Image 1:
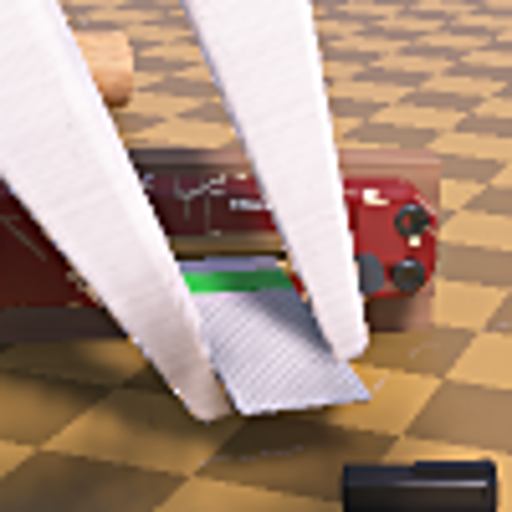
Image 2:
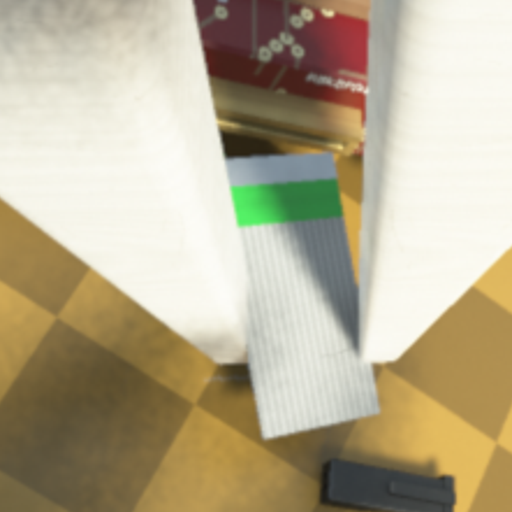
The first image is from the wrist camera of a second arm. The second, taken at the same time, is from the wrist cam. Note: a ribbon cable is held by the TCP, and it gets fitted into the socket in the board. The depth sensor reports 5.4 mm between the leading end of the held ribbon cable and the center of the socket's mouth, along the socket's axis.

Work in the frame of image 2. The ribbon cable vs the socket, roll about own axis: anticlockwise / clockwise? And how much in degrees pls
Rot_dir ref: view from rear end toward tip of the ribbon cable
clockwise, 6°
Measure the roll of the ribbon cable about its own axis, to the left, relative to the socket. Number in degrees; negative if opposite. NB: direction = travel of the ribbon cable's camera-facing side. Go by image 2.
-6
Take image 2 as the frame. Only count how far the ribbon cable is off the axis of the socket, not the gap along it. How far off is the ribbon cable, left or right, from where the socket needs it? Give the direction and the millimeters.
1.0 mm left
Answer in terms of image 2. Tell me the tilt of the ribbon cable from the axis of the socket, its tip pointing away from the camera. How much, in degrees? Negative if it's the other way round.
-19
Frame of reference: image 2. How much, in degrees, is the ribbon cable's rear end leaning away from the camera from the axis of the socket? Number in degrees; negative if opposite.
19
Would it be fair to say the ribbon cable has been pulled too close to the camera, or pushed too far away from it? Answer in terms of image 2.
pulled
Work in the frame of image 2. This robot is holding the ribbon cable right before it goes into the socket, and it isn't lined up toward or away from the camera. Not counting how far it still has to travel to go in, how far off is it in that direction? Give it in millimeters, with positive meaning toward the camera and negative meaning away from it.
+2.0 mm
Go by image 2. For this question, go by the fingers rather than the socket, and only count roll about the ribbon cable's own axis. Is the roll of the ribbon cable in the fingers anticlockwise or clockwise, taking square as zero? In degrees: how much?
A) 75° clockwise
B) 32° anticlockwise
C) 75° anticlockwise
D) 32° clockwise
D
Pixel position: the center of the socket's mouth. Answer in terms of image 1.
[222, 258]
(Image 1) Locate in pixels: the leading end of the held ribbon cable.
[214, 260]
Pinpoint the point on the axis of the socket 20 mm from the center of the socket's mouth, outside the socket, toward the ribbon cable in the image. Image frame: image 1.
[231, 299]
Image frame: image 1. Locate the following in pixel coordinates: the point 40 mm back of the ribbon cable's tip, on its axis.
[306, 402]
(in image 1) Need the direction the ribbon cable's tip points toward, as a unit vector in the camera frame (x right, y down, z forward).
[-0.48, -0.42, 0.76]
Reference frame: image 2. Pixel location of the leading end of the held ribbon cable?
[273, 156]
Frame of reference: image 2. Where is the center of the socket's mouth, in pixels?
[279, 131]
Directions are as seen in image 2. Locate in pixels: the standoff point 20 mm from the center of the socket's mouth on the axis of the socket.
[281, 251]
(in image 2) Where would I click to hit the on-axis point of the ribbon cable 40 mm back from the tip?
[322, 418]
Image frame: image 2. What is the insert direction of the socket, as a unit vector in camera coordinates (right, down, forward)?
[-0.03, -0.96, 0.28]
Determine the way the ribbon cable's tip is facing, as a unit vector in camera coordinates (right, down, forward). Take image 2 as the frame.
[-0.18, -0.98, -0.05]
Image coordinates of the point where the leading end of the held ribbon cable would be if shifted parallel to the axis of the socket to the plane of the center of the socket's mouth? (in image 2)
[272, 124]
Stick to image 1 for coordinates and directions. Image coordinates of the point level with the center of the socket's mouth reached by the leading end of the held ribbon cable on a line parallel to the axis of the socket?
[212, 250]
